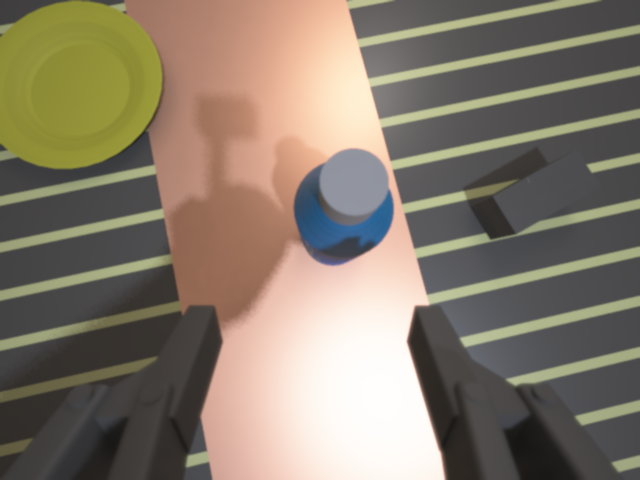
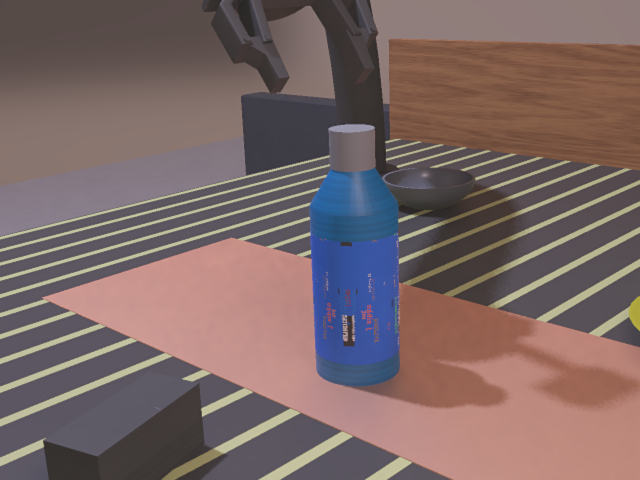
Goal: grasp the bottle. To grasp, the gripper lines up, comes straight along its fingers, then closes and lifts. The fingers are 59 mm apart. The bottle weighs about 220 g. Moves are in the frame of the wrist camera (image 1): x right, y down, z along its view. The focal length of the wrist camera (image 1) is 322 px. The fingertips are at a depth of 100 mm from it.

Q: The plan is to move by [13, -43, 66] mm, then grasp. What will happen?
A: It's held firmly, and lifts cleanly.

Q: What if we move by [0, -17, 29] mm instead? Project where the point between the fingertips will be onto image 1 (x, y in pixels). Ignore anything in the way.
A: [316, 262]

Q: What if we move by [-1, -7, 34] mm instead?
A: [313, 286]

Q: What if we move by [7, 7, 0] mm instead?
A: [336, 348]

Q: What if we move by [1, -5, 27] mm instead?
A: [318, 293]
